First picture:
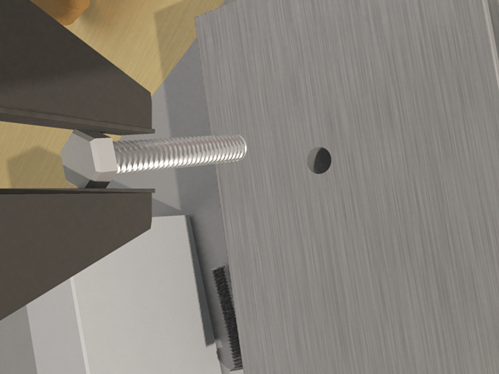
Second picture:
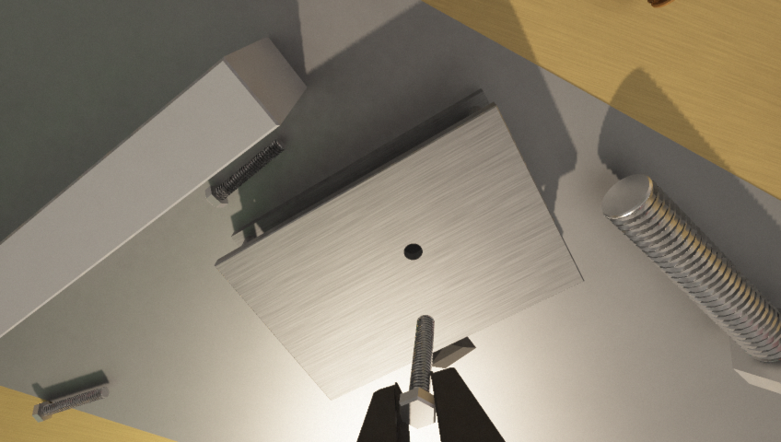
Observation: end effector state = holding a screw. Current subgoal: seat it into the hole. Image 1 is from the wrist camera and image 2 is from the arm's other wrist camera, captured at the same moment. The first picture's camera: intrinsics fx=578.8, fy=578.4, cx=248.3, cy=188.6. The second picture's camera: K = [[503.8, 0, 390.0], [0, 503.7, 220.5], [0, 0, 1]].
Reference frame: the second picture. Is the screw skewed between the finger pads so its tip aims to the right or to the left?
right
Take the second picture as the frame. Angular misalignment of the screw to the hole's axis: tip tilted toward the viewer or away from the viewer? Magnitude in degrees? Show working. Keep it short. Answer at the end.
If it were straight, the screw would be seen about 37° from end-on
It's seen about 34° from end-on
Its back end leans 37 - 34 = 3° toward the viewer, so its tip points away from the viewer
Answer: 3° away
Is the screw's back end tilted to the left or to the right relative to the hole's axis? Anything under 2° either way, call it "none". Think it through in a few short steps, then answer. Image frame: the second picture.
Tip at x=425, y=321
30 mm back along its center line: x=418, y=400
If it were straight, that would be at x=437, y=405
The difference has a component of 17.6 px to the left
At about 4.58 px/mm, that's 17.6 / 4.58 = 3.8 mm
Its back end leans asin(3.8 / 30) = 7° that way, so its tip points to the right
Answer: left
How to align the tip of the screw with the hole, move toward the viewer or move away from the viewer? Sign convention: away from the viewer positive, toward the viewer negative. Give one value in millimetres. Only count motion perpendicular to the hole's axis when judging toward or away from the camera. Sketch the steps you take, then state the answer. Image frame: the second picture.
The second picture: tip at x=425, y=321, hole at x=413, y=251
The first picture: tip at x=236, y=147, hole at x=319, y=160
Let g be the gap along the axis, d the offset away from the second picture's camera, and s the offset to the right in the second picture
s ≈ 1.1 mm
In the second picture it looks 19.3 mm out along the axis: 0.48 g + 0.88 d - 0.01 s = 19.3
In the first picture it looks 14.9 mm out along the axis: 0.44 g - 0.89 d - 0.11 s = 14.9
Solving: g = 37.3 mm, d = 1.6 mm
Answer: -1.6
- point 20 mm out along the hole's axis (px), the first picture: x=276, y=156
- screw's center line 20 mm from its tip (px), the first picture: x=155, y=154
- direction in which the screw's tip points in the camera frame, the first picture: [0.61, -0.11, 0.79]
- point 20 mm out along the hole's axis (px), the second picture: x=417, y=283
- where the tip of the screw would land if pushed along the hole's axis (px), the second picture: x=416, y=255
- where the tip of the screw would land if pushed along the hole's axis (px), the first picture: x=325, y=157
